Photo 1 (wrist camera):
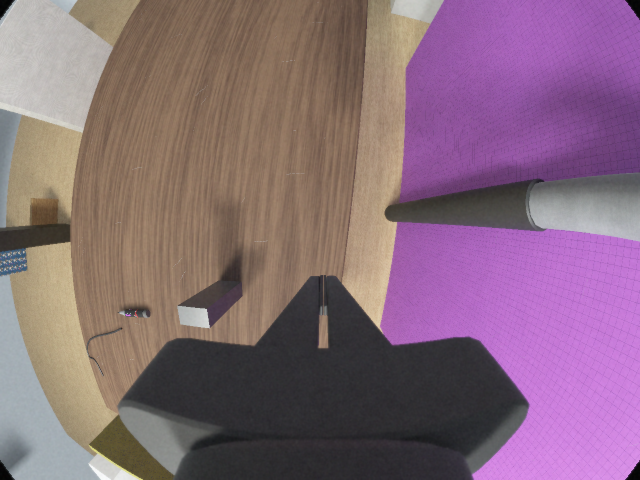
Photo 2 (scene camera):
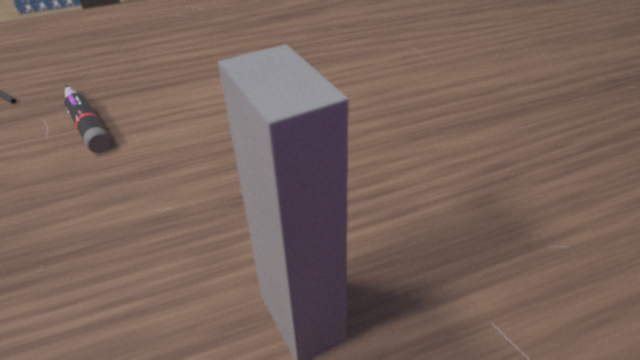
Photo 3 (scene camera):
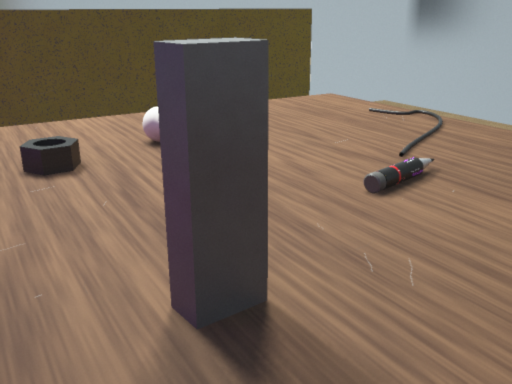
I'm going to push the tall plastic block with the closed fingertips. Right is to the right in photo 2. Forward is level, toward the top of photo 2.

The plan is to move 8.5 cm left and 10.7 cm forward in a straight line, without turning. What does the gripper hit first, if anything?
Nothing
